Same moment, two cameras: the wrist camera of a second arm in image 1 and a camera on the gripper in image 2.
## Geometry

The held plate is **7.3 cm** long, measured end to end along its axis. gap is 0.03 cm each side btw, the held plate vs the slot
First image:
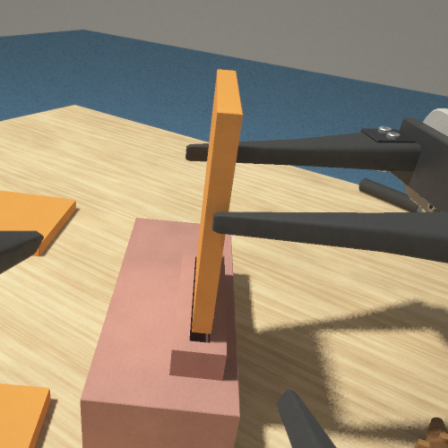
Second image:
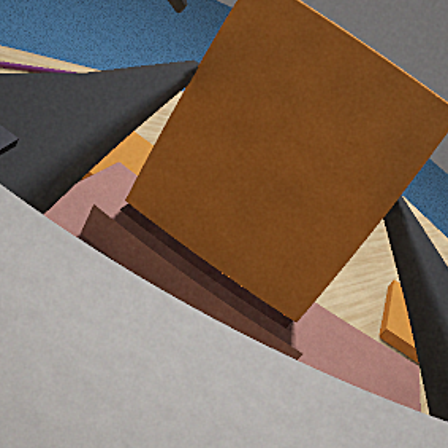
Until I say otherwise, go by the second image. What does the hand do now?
It's lined up and straight, so slide it straight in.
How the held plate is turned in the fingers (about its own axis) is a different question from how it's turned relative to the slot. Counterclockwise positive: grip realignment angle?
+10.3°
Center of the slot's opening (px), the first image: (201, 294)
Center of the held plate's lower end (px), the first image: (203, 287)
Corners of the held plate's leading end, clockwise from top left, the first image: (197, 250), (212, 251), (211, 334), (191, 332)
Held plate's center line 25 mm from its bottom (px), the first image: (210, 229)
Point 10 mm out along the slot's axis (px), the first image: (204, 273)
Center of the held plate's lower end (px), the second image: (212, 258)
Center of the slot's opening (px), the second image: (207, 266)
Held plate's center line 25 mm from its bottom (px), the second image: (256, 193)
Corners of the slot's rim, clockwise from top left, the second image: (119, 209), (131, 201), (294, 318), (290, 331)
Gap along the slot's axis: 3.6 mm
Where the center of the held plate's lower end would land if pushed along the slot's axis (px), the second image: (206, 266)
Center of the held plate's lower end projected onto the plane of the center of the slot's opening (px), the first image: (202, 294)
